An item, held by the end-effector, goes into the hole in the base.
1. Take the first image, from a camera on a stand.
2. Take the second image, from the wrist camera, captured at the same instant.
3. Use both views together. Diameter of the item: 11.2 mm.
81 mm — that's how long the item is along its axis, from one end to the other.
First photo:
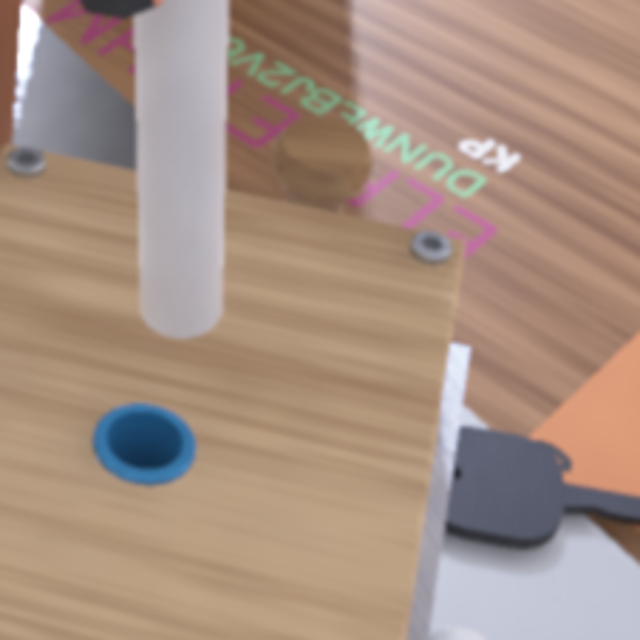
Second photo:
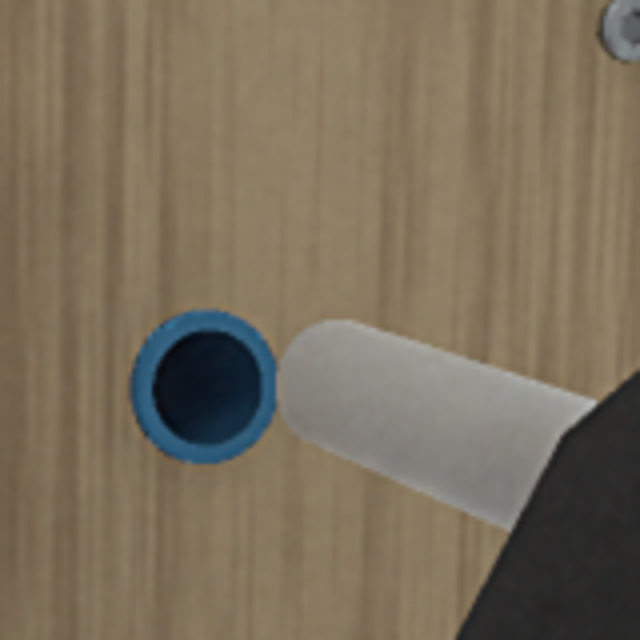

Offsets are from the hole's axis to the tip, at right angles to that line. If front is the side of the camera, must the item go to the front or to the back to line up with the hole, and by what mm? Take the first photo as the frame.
To the back, 2 mm.
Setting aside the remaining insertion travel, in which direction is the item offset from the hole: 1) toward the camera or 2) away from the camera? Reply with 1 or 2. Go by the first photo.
1
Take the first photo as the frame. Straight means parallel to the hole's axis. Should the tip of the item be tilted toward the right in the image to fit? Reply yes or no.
no
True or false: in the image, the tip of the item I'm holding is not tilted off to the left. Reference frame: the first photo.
True
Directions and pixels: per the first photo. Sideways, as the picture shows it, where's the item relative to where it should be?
Too far right
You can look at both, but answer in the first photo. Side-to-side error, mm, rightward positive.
2 mm
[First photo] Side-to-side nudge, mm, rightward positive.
-2 mm
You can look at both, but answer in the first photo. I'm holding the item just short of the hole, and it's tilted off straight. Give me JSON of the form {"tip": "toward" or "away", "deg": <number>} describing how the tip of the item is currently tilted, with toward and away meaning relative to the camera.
{"tip": "away", "deg": 4}
